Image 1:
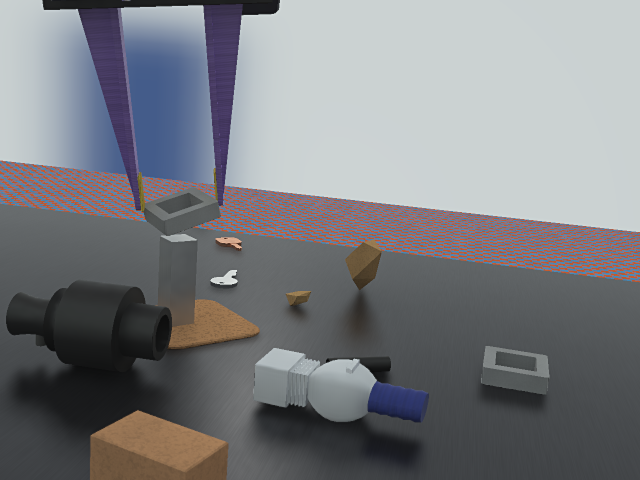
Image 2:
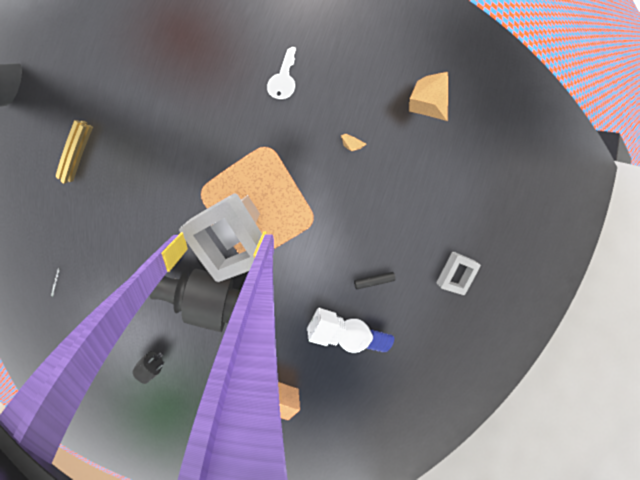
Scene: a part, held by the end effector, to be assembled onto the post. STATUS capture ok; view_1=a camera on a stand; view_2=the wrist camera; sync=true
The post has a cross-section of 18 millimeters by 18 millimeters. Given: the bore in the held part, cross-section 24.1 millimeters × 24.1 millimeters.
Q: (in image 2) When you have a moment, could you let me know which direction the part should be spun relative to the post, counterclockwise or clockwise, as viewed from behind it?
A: Counterclockwise

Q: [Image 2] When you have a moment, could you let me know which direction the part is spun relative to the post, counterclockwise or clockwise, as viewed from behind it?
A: Clockwise

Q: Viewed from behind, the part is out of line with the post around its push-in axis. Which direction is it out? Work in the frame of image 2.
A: Clockwise

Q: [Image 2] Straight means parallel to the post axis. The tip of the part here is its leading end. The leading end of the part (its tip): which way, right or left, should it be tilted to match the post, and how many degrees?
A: Left, 13°

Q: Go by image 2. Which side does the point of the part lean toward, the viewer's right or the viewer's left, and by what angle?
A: The viewer's right, 13°

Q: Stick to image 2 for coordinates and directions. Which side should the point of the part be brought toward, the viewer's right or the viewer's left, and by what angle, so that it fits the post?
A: The viewer's left, 13°

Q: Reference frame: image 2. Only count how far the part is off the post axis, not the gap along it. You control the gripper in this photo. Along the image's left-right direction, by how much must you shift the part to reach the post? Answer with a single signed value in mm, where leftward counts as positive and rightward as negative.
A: +2.1 mm

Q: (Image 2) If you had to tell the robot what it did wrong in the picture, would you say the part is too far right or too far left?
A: I'd say it's too far right.

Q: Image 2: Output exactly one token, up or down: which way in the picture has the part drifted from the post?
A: up

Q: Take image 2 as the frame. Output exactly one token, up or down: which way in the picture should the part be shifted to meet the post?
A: down

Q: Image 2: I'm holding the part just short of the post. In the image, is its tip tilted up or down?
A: Up

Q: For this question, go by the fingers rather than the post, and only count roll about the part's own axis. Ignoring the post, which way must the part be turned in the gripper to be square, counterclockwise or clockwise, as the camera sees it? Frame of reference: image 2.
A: It must be turned clockwise in the gripper.

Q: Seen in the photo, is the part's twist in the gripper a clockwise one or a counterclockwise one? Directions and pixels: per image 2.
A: It's a counterclockwise twist.
